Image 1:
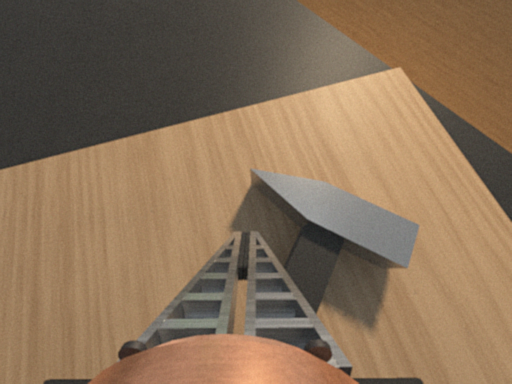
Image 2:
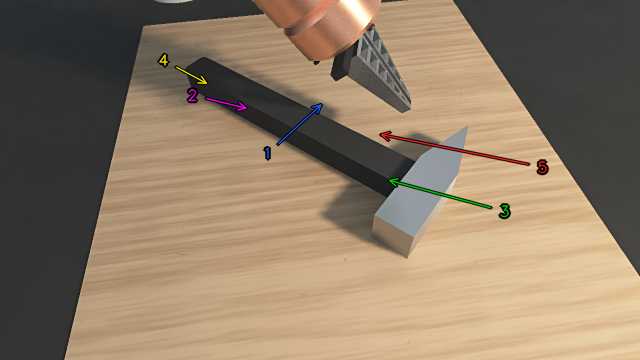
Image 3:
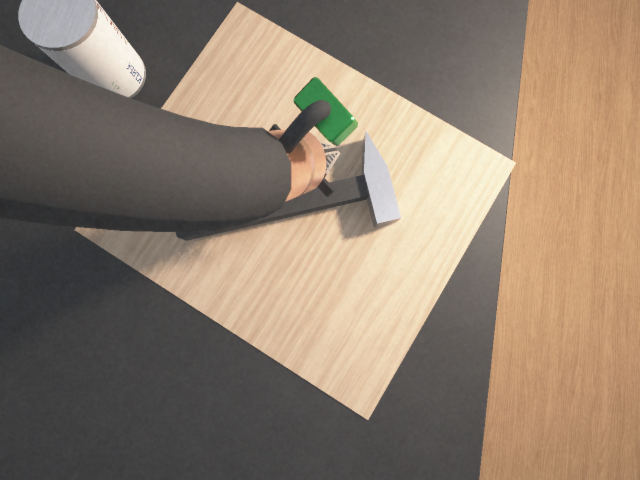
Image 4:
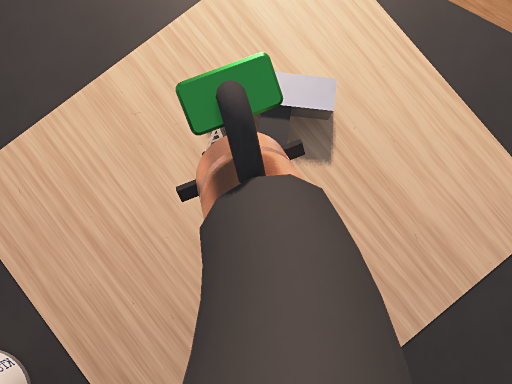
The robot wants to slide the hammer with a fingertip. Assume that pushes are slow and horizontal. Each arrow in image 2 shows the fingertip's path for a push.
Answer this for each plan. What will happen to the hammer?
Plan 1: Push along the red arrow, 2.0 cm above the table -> It slides, and turns counterclockwise by about 60° (seen from above).
